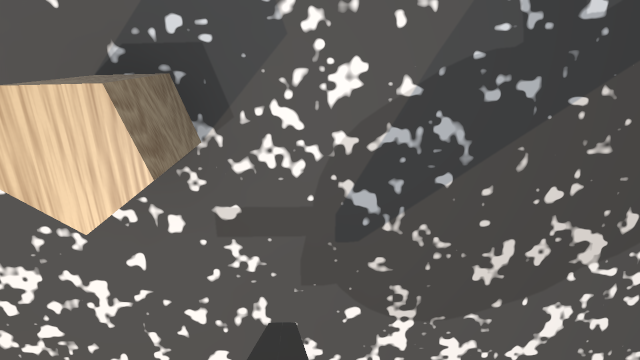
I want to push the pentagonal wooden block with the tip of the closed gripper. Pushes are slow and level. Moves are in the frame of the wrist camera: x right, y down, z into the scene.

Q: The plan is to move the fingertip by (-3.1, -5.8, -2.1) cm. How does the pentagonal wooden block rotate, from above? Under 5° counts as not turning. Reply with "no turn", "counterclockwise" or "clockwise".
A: counterclockwise

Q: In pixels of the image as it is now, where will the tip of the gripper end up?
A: (151, 138)

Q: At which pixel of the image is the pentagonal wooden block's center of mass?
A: (110, 138)

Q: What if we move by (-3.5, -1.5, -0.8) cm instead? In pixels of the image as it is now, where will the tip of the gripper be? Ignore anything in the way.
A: (157, 294)

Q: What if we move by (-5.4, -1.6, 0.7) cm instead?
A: (122, 274)

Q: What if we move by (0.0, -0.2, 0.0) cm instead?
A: (283, 325)
